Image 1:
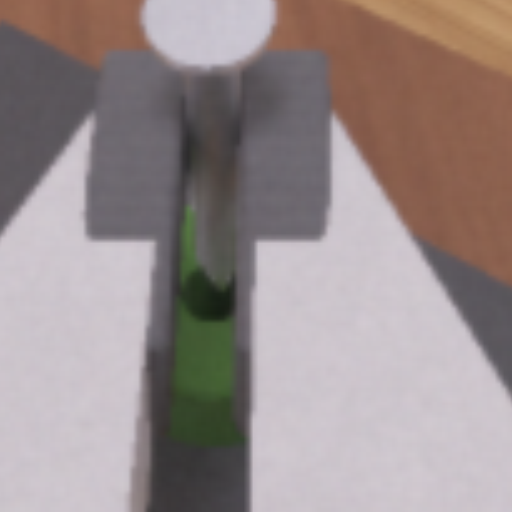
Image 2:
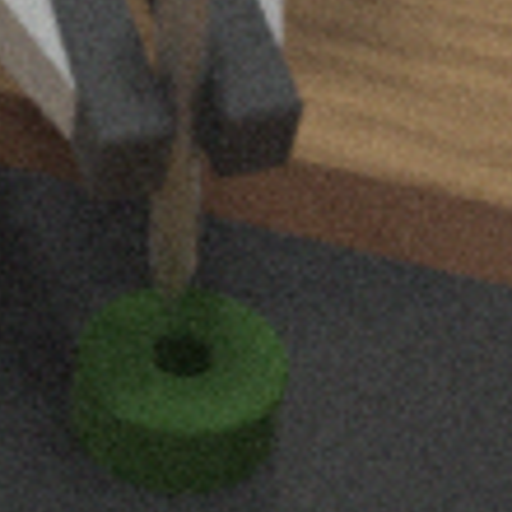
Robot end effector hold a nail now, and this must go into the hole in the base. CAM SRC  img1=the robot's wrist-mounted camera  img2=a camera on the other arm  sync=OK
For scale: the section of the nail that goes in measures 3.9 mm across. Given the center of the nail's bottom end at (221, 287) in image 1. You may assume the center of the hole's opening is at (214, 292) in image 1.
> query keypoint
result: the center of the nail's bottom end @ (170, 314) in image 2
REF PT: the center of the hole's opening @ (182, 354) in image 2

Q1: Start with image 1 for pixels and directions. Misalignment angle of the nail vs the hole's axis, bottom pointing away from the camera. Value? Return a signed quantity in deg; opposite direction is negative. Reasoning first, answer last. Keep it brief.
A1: Bottom at (221, 287)
30 mm back along its center line: (211, 60)
If it were straight, that would be at (187, 41)
The difference has a component of 21.5 px towards the camera
At about 11.6 px/mm, that's 21.5 / 11.6 = 1.9 mm
Its upper end leans asin(1.9 / 30) = 4° that way, so its bottom points away from the camera
So: 4
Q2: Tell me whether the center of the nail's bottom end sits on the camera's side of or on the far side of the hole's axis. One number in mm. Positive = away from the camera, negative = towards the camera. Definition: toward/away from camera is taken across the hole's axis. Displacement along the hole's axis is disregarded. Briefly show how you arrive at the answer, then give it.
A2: Image 1: bottom at (221, 287), hole at (214, 292)
Image 2: bottom at (170, 314), hole at (182, 354)
Let g be the gap along the axis, d the offset away from image 1's camera, and s the offset to the right in image 1
s ≈ 0.6 mm
In image 1 it looks 0.3 mm out along the axis: 0.53 g + 0.85 d = 0.3
In image 2 it looks 3.3 mm out along the axis: 0.71 g - 0.59 d - 0.38 s = 3.3
Solving: g = 3.5 mm, d = -1.8 mm
So: -1.8
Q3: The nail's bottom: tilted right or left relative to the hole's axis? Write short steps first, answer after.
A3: Bottom at (221, 287)
30 mm back along its center line: (211, 60)
If it were straight, that would be at (187, 41)
The difference has a component of 20.3 px right
At about 14.94 px/mm, that's 20.3 / 14.94 = 1.4 mm
Its upper end leans asin(1.4 / 30) = 3° that way, so its bottom points left
So: left
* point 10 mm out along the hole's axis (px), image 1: (204, 220)
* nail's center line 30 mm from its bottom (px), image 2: (182, 16)
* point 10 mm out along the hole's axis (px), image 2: (195, 269)
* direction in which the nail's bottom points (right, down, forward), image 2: [0.11, 0.74, 0.66]
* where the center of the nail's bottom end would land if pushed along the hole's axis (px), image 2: (166, 342)
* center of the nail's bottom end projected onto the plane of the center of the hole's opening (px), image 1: (224, 310)
